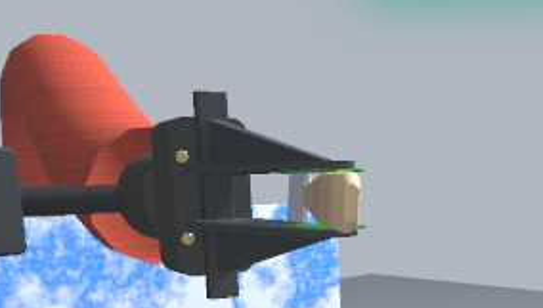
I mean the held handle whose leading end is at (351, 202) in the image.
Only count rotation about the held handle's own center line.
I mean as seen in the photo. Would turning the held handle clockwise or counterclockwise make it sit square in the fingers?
counterclockwise
